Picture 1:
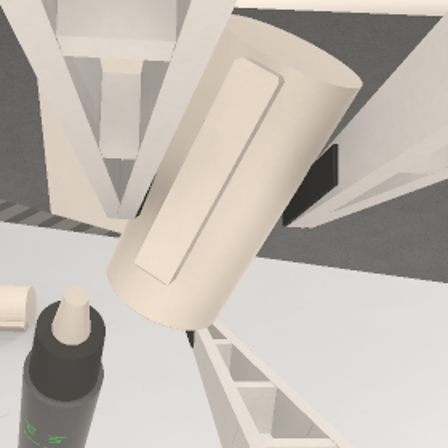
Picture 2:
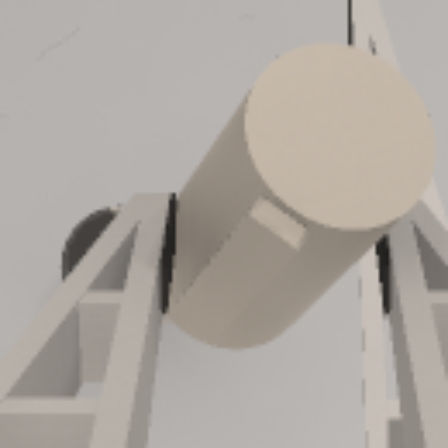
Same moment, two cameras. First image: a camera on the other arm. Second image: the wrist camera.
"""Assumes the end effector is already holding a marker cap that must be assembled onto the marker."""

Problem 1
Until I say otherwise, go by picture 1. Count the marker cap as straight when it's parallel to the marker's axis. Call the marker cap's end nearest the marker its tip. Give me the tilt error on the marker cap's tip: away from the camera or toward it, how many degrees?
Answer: Toward the camera, 20°
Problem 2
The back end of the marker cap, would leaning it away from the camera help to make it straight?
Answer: No
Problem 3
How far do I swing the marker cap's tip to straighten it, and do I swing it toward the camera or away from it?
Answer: 20°, away from the camera
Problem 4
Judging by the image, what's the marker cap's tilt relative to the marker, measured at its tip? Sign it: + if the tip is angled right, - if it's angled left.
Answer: -10°
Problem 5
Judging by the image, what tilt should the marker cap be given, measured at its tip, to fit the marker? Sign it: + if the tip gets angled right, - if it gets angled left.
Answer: 10°
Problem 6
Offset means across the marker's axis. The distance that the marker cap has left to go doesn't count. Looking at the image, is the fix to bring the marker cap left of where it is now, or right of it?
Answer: The fix is to bring it left.
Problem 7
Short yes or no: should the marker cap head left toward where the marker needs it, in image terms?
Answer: Yes
